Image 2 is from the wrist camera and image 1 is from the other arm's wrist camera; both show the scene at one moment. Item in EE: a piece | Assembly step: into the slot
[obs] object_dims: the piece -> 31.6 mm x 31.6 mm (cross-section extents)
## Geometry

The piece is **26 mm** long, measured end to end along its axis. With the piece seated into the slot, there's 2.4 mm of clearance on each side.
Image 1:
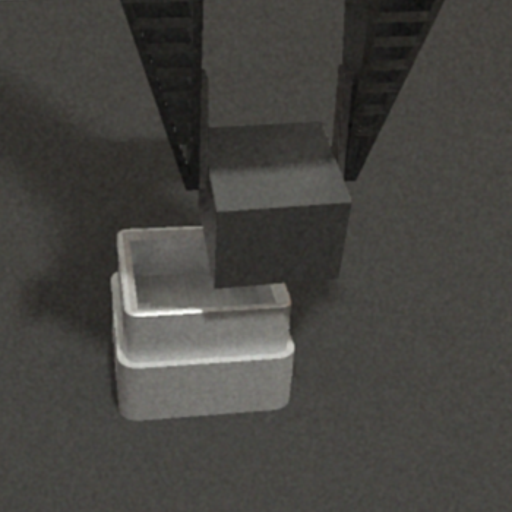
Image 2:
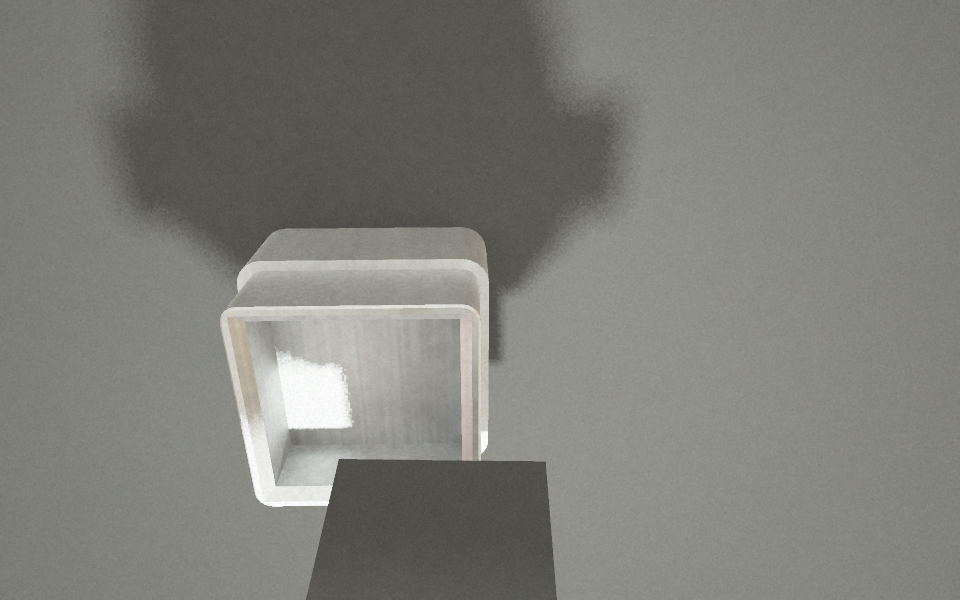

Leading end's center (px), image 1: (265, 240)
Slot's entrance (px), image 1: (199, 265)
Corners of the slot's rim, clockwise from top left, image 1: (129, 234), (252, 229), (277, 298), (138, 306)
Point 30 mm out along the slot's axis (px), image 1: (202, 167)
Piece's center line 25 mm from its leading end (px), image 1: (272, 166)
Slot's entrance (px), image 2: (360, 414)
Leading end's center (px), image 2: (445, 516)
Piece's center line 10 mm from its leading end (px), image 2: (441, 574)
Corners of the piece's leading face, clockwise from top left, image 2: (339, 457), (545, 460), (534, 566), (363, 563)
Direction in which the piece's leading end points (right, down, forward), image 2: [0.01, -0.63, 0.78]
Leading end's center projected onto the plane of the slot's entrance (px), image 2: (447, 462)
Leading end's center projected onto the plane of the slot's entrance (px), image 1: (262, 284)
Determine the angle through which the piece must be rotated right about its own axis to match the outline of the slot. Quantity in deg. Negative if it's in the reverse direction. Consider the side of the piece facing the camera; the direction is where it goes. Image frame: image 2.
0
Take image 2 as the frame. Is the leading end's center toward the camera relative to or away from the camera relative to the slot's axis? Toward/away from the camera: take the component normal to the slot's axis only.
Away
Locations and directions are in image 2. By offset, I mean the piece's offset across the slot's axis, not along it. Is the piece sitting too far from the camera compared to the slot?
Yes
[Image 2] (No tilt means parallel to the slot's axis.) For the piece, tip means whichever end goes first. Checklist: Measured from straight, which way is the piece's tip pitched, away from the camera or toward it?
The tip is pitched 13° toward the camera.
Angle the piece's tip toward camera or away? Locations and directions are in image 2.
away
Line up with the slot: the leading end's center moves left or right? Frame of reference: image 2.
Left
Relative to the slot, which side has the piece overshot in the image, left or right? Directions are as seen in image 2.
Right
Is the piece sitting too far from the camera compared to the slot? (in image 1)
No
